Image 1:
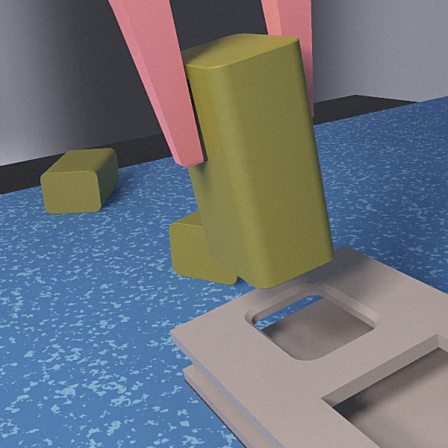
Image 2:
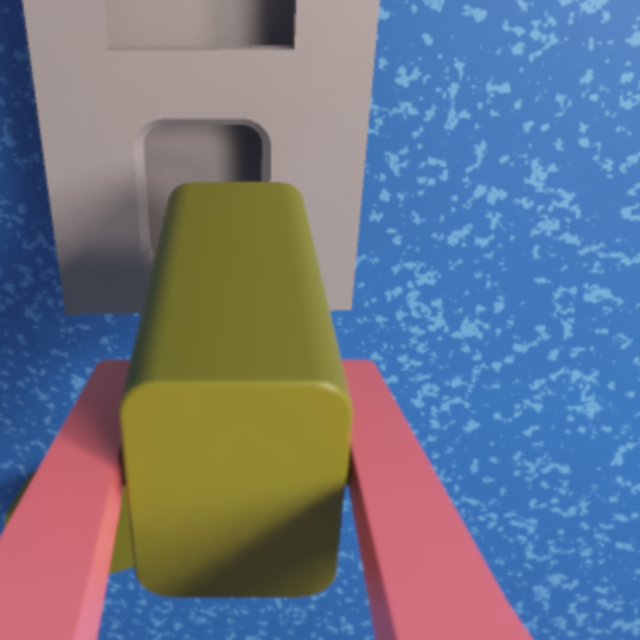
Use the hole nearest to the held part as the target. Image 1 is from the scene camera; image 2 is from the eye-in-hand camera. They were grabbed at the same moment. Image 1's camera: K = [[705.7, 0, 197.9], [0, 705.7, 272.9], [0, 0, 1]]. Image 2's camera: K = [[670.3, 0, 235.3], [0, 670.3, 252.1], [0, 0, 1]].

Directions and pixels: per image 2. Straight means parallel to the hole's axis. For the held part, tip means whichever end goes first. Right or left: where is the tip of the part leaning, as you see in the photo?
right
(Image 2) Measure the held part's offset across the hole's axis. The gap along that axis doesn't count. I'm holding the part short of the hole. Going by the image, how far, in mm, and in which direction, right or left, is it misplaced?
7 mm, right
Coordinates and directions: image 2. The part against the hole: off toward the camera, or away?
away
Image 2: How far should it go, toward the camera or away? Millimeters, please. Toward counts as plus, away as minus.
+4 mm
